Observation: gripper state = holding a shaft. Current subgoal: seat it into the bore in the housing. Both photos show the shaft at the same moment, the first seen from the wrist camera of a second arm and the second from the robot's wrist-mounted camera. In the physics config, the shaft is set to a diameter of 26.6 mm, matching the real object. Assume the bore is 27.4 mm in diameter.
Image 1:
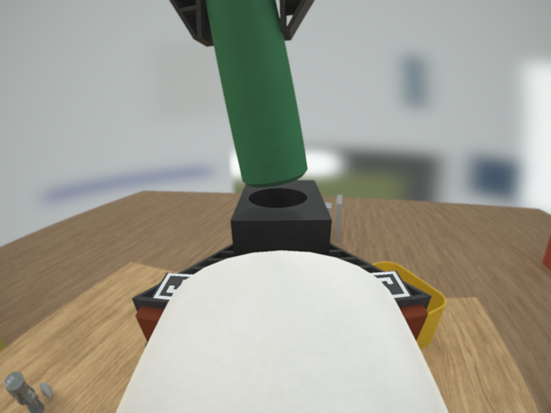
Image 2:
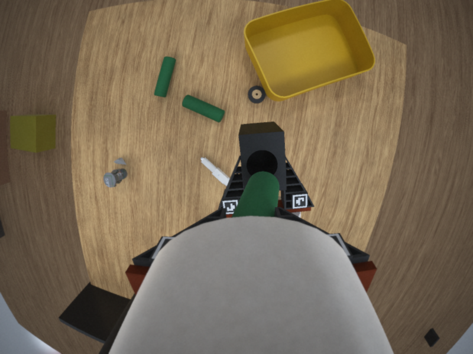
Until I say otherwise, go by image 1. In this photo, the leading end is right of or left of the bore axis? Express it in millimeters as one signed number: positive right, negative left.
-1
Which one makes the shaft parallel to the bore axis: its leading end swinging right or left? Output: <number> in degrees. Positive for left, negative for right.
9.6
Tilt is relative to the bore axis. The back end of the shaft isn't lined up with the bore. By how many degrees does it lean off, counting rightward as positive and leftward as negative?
-9.6°
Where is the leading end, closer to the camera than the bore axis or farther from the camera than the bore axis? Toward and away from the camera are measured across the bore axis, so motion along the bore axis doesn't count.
closer
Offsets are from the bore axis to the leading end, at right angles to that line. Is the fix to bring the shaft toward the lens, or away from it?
Away from the lens, 14 mm.
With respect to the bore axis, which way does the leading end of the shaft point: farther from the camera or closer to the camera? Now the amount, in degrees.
1.3° closer
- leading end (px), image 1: (275, 178)
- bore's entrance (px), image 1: (277, 196)
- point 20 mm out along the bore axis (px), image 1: (277, 154)
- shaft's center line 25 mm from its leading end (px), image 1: (263, 116)
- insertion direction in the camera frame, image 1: [0.02, 0.93, 0.37]
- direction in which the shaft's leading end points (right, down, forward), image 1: [0.18, 0.92, 0.34]
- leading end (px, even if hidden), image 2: (263, 185)
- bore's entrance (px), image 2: (262, 165)
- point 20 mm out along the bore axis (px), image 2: (263, 172)
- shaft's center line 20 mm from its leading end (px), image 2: (260, 195)
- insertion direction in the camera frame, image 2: [0.05, -0.35, 0.94]
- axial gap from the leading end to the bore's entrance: 13 mm
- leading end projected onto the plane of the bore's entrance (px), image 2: (262, 180)
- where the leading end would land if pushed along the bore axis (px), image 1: (276, 208)
